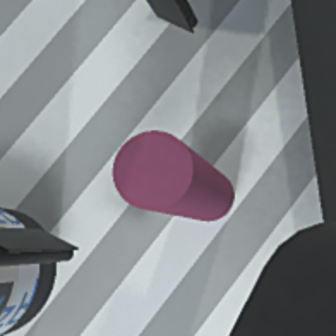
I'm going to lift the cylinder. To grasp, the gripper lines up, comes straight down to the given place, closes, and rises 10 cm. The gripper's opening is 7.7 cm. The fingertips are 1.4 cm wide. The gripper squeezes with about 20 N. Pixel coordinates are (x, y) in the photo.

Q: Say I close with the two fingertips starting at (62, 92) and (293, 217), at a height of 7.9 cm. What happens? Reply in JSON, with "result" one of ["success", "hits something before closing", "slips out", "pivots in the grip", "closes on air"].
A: {"result": "success"}
